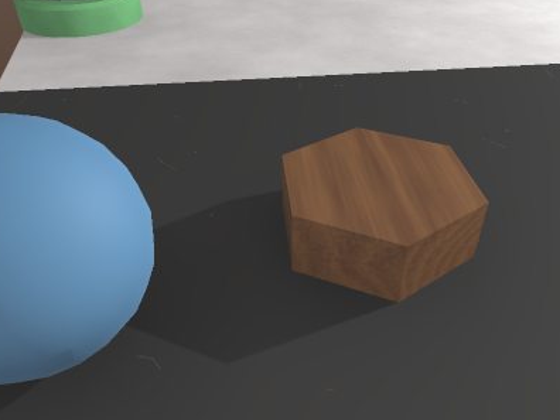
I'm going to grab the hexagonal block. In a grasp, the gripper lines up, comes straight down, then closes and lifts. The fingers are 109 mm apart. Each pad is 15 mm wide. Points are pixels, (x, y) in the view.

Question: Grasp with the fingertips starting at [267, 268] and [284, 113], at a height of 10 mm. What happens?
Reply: A finger catches its edge, and pushes it aside.
